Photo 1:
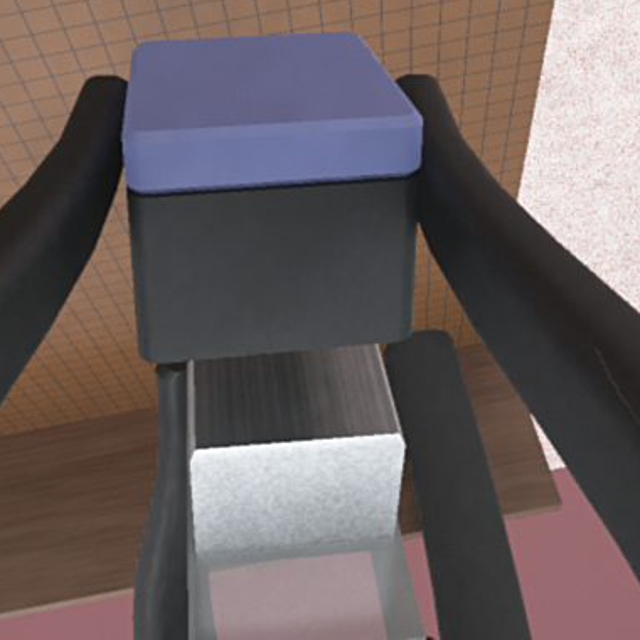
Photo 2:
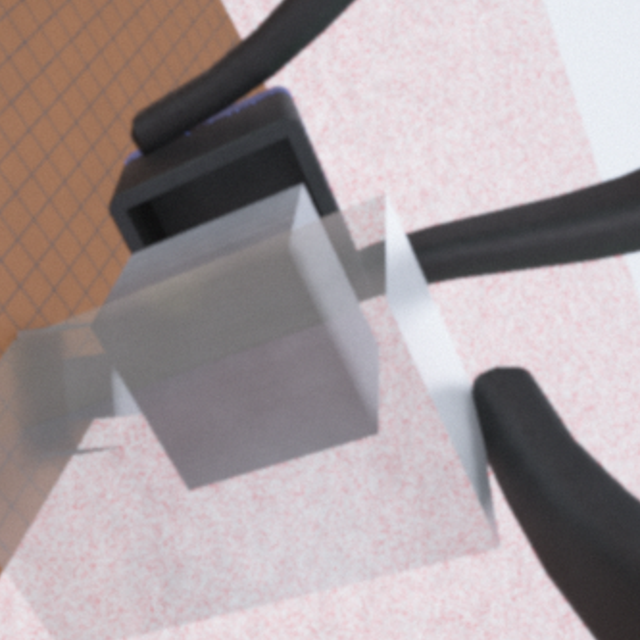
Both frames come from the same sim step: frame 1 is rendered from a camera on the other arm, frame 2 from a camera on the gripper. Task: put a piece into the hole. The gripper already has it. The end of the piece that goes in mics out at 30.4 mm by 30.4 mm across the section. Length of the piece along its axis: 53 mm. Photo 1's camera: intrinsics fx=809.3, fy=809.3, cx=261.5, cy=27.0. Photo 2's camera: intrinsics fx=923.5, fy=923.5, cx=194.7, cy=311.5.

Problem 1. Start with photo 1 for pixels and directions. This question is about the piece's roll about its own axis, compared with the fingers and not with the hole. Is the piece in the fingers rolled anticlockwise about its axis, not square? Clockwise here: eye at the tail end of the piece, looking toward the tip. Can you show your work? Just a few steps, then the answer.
Across its tip, its midline runs from (193, 365) to (377, 351)
Square in the fingers, that would run from (205, 400) to (359, 320)
So it's rolled about 27° anticlockwise
=> Yes
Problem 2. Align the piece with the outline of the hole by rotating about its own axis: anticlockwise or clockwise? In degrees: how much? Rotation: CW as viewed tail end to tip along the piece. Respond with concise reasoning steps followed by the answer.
Across its tip, its midline runs from (193, 365) to (377, 351)
Matched to the hole, that would run from (193, 367) to (376, 349)
So it's rolled about 2° anticlockwise
=> 2 degrees clockwise
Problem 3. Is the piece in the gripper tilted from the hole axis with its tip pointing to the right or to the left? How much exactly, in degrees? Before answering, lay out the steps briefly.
Tip at (286, 358)
50 mm back along its center line: (282, 550)
If it were straight, that would be at (288, 597)
The difference has a component of 4.4 px to the left
At about 5.58 px/mm, that's 4.4 / 5.58 = 0.8 mm
Its tail end leans asin(0.8 / 50) = 1° that way, so its tip points to the right
=> 1 degree right
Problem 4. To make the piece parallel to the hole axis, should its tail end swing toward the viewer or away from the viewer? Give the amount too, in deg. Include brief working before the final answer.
Tip at (286, 358)
50 mm back along its center line: (282, 550)
If it were straight, that would be at (288, 597)
The difference has a component of 44.0 px away from the viewer
At about 5.24 px/mm, that's 44.0 / 5.24 = 8.4 mm
Its tail end leans asin(8.4 / 50) = 10° that way, so its tip points toward the viewer
=> 10 degrees toward
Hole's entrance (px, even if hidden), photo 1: (263, 272)
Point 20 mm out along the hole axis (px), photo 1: (265, 382)
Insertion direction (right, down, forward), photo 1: [-0.02, -0.96, -0.29]
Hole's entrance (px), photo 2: (241, 250)
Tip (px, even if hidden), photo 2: (256, 296)
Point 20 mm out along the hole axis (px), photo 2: (244, 293)
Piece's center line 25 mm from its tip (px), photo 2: (235, 376)
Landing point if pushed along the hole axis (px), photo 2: (253, 263)
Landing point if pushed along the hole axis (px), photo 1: (285, 274)
